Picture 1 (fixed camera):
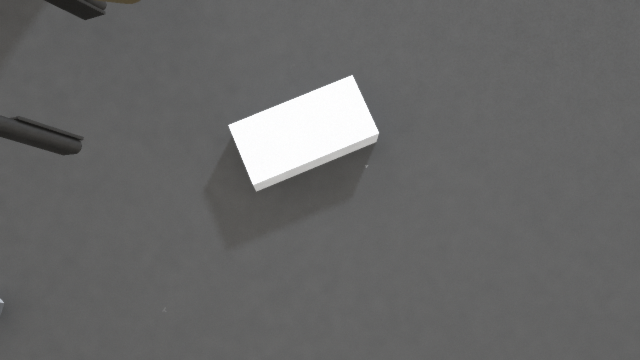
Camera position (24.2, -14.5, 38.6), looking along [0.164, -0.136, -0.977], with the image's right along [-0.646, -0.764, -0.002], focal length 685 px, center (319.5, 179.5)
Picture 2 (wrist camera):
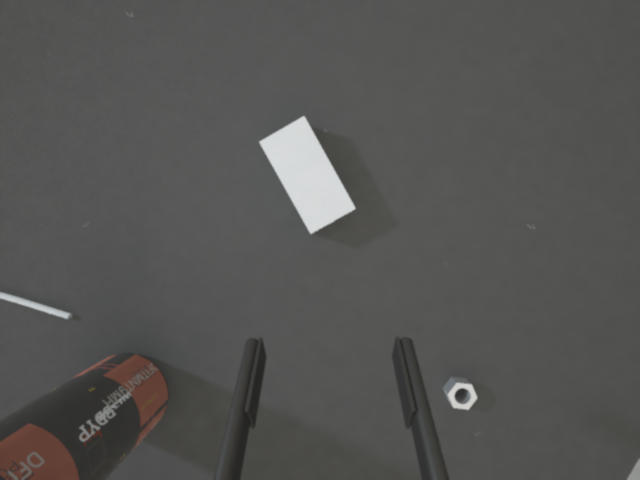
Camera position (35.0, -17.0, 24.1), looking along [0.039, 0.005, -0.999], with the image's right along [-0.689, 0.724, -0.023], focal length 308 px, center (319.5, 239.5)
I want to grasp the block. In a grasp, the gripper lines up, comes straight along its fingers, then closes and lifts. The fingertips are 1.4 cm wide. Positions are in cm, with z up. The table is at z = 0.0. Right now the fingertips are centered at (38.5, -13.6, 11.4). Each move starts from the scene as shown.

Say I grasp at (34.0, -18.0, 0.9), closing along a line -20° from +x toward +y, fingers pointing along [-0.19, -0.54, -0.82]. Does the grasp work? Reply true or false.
true

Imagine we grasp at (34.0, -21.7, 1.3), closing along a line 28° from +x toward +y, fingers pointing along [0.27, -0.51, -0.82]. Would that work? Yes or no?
No

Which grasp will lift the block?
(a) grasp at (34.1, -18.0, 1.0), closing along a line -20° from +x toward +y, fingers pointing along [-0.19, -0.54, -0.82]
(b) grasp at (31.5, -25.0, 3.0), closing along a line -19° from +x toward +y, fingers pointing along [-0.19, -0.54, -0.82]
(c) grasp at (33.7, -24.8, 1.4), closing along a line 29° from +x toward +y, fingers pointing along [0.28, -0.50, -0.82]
(a)

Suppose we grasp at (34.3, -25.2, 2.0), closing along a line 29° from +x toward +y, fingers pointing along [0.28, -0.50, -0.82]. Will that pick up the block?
No.

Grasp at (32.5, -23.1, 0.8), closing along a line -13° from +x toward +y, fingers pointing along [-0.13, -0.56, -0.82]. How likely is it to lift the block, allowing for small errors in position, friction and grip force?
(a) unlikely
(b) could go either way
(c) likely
c

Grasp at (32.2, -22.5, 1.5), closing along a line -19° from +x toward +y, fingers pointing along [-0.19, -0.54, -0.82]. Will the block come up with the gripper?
Yes.

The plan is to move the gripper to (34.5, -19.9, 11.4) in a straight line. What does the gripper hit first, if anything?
Nothing

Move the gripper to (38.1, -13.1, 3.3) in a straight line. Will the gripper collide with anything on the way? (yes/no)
no

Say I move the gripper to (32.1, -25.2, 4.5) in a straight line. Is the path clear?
Yes

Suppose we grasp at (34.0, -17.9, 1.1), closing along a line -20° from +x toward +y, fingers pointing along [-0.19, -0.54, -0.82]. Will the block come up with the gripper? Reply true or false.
true

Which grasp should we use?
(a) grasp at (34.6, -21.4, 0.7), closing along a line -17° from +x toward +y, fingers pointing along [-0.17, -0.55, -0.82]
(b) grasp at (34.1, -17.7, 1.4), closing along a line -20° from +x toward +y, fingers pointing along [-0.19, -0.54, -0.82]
(b)
